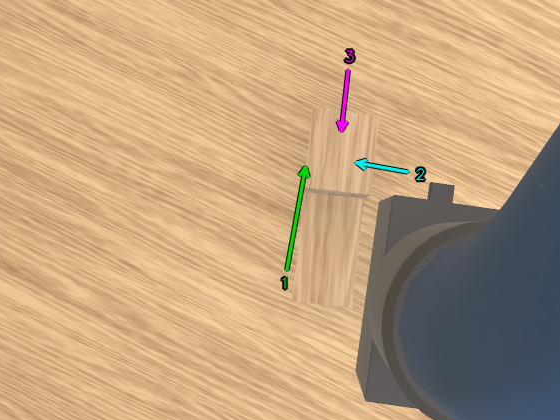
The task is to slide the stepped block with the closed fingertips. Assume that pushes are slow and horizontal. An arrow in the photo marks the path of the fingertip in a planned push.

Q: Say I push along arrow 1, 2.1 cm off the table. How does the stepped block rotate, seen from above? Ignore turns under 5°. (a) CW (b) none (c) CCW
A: a

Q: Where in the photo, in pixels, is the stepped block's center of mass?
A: (336, 180)

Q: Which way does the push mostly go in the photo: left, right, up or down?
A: up

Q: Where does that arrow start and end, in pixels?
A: From (286, 269) to (305, 167)
